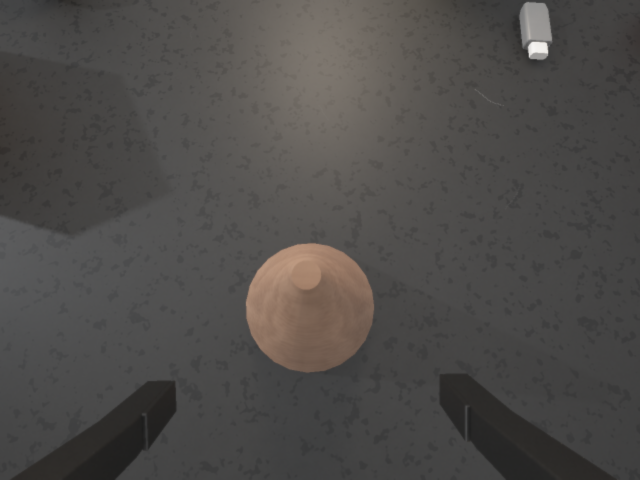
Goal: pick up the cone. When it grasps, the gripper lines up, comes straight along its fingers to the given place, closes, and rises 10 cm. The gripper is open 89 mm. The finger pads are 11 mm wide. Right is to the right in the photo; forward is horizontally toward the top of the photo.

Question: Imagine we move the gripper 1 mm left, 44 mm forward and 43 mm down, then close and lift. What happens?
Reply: It's held firmly, and lifts cleanly.

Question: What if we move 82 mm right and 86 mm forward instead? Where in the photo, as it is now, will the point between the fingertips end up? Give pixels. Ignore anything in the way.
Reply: [511, 166]

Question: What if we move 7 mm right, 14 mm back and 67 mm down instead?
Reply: [324, 411]

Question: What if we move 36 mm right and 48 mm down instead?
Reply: [387, 382]

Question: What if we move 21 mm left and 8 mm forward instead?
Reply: [248, 366]
